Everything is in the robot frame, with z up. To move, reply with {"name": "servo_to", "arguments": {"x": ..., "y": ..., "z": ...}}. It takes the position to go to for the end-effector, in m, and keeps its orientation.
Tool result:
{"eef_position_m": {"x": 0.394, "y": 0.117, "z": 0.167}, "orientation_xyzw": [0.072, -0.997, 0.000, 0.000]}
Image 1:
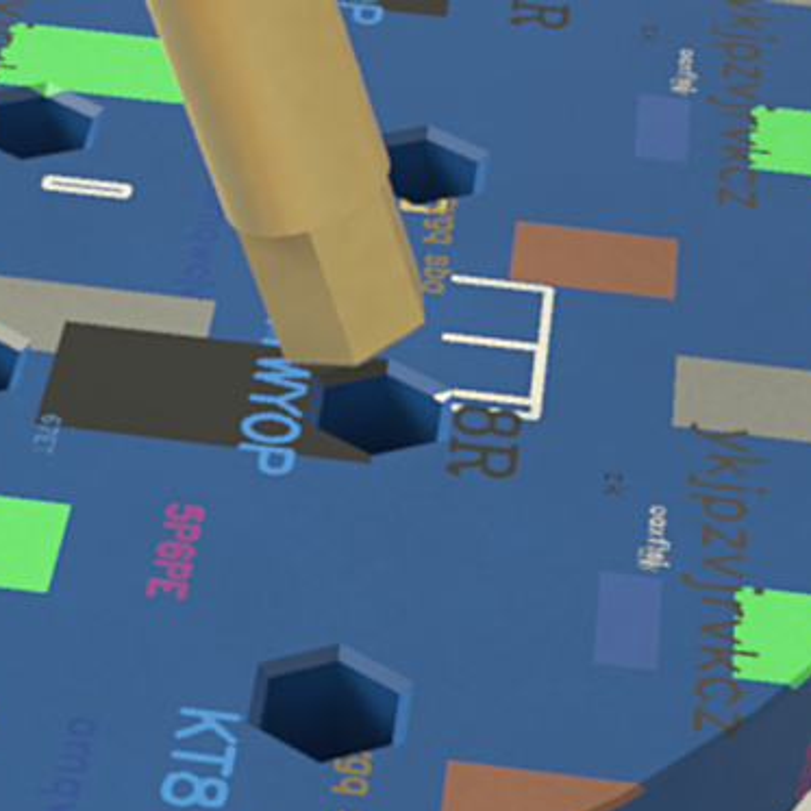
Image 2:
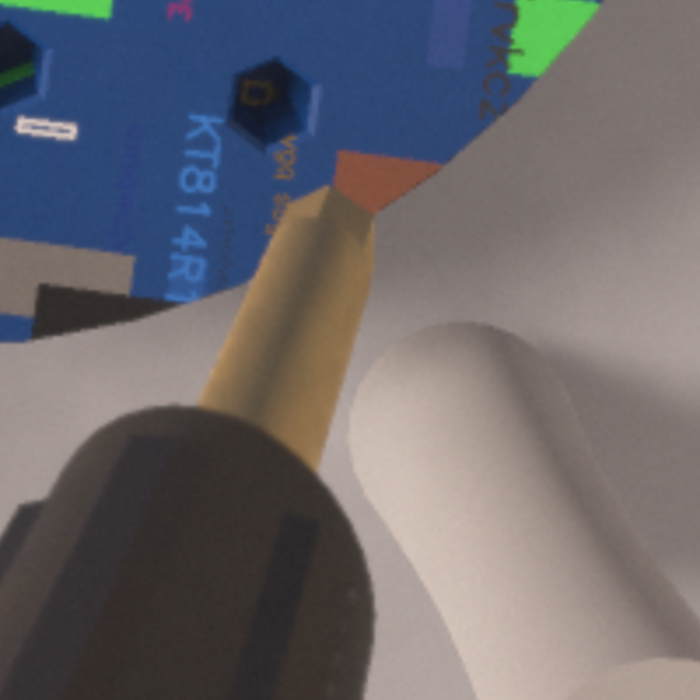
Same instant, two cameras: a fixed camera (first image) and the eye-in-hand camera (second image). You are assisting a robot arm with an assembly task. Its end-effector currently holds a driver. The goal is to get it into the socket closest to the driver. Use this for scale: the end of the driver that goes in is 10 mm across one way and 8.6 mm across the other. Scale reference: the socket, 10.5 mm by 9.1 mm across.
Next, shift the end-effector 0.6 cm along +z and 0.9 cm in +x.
{"name": "servo_to", "arguments": {"x": 0.403, "y": 0.117, "z": 0.173}}
